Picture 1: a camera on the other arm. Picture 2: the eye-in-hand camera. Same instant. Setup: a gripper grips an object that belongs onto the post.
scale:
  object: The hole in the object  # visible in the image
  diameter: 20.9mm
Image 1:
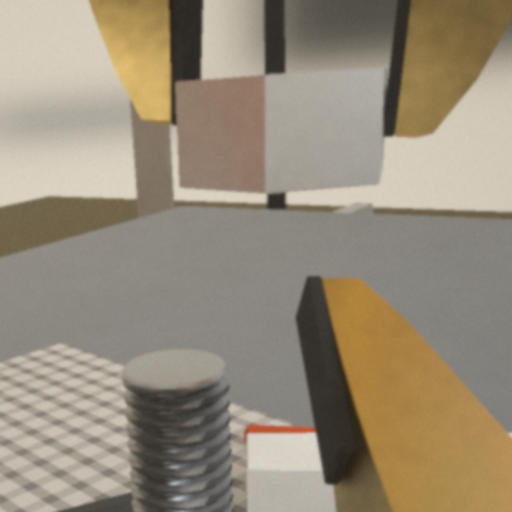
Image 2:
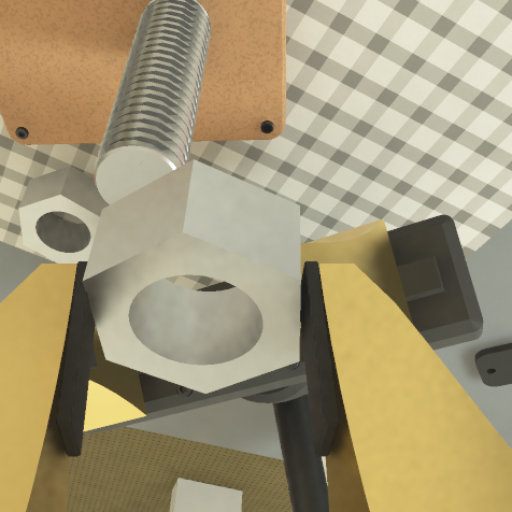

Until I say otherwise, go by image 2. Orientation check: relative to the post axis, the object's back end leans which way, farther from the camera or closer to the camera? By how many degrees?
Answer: 1.2° closer

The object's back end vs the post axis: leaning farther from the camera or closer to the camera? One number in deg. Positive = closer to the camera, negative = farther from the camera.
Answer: 1.2
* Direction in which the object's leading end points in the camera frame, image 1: [0.06, 0.95, 0.30]
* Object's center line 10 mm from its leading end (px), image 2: (199, 290)
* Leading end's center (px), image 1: (283, 180)
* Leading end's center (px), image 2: (204, 248)
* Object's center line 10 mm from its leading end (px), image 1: (283, 119)
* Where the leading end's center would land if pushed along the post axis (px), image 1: (284, 350)
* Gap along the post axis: 31.2 mm
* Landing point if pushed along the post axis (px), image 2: (218, 140)
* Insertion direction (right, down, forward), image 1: [0.08, 0.95, 0.32]
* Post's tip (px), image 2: (137, 184)

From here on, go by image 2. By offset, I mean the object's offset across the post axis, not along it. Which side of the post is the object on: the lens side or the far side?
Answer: the lens side
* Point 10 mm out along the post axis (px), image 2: (130, 215)
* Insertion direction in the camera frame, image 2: [0.10, -0.76, 0.65]
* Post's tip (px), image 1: (174, 365)

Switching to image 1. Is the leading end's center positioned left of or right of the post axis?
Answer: Right

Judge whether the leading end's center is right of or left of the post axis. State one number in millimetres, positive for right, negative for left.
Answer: 20.1

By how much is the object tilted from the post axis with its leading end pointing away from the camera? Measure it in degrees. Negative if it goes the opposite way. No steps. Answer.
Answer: -0.8

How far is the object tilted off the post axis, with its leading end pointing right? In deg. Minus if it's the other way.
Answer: -1.0
